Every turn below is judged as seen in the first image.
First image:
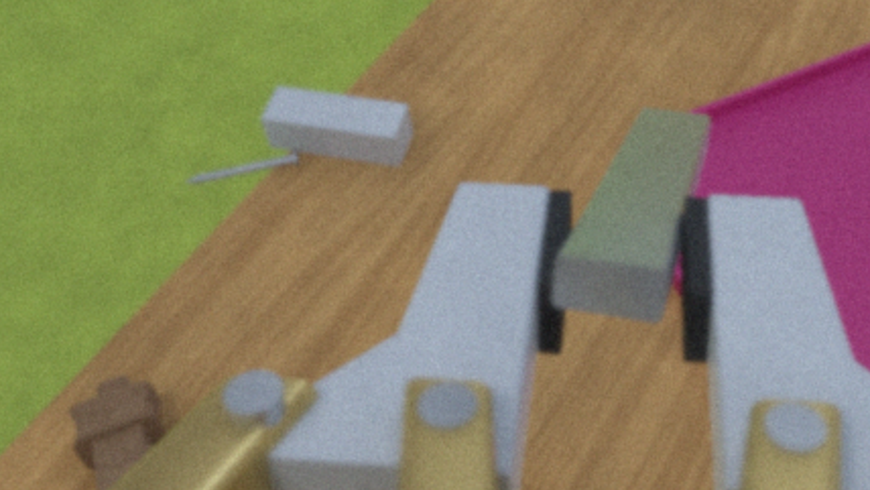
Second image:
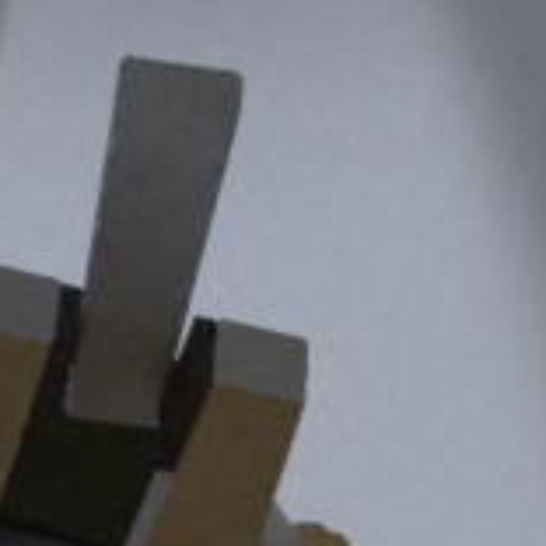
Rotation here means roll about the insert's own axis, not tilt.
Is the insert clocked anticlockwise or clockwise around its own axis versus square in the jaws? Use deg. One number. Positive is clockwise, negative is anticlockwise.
3
